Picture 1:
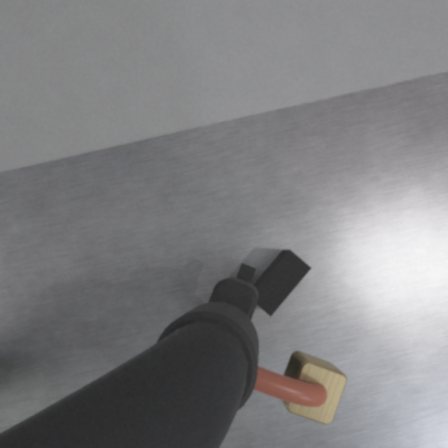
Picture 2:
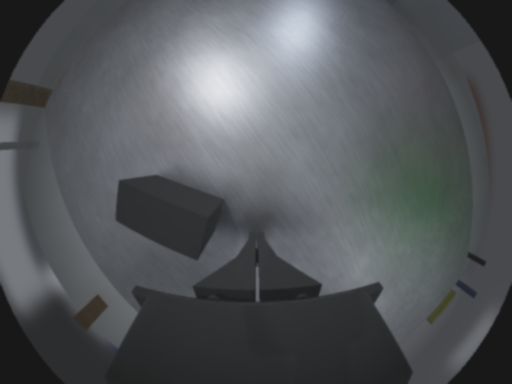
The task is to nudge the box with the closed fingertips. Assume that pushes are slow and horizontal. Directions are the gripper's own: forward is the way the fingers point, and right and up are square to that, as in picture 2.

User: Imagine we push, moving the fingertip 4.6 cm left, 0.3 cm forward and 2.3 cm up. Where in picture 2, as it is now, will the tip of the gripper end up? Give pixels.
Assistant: [194, 211]

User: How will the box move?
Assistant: It slides along with almost no turn.
